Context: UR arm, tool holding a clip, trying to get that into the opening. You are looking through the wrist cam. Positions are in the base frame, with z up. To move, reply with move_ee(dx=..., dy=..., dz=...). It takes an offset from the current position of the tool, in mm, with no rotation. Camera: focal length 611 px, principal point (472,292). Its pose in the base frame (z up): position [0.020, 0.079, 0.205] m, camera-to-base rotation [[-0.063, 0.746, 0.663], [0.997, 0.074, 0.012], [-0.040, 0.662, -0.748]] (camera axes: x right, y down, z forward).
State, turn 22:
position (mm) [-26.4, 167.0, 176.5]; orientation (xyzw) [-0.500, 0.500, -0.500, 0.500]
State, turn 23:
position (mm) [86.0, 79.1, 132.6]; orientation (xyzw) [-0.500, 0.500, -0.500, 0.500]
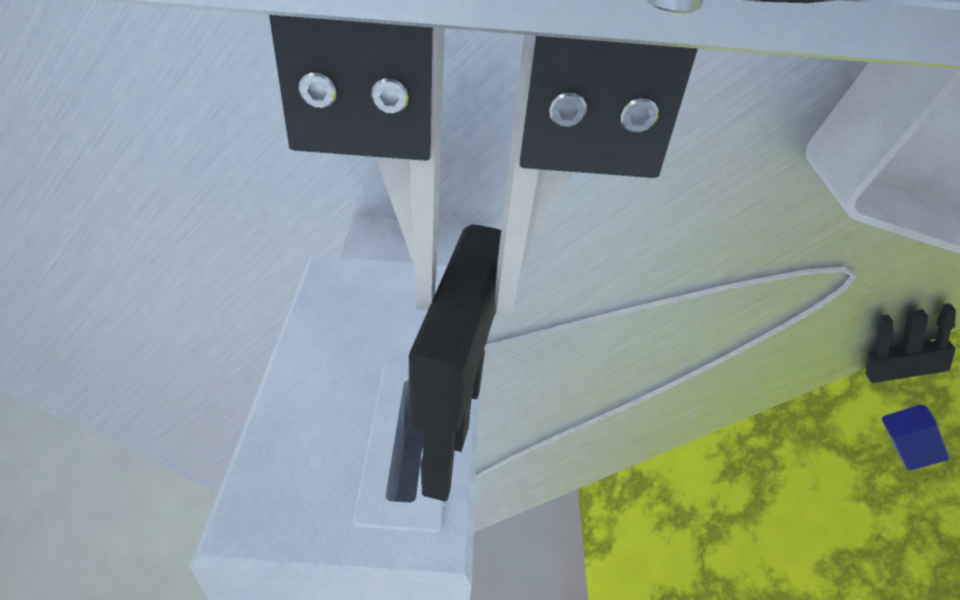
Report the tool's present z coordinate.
132.6
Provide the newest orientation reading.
[-0.500, 0.500, -0.500, 0.500]
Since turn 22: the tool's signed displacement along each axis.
[112.4, -87.9, -43.9]
